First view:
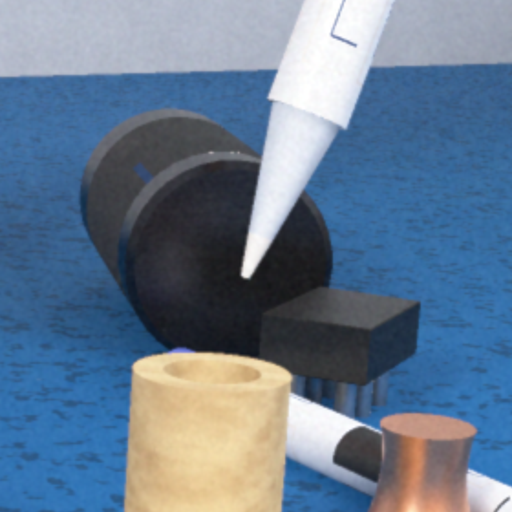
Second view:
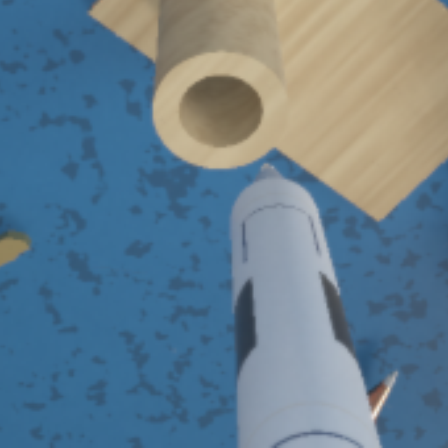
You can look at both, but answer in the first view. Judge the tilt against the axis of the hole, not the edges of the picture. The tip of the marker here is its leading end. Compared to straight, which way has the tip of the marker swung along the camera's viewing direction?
Toward the camera
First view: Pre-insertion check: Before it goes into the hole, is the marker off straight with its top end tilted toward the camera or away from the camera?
Its top end is tilted 11° away from the camera.
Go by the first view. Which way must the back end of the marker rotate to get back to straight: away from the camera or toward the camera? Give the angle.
Toward the camera, 11°
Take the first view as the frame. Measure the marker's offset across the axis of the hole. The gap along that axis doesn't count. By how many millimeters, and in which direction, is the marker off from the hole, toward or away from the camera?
6.0 mm toward the camera
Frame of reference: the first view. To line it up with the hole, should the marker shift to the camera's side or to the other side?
the other side
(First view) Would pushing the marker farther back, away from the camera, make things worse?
No
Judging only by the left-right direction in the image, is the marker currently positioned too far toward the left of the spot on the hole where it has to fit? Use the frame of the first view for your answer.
No
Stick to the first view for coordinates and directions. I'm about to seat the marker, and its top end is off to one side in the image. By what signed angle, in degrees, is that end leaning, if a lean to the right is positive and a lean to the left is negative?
17°
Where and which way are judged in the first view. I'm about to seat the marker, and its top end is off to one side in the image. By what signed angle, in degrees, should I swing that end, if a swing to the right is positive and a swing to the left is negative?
-17°
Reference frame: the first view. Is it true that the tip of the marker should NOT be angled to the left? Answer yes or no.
yes
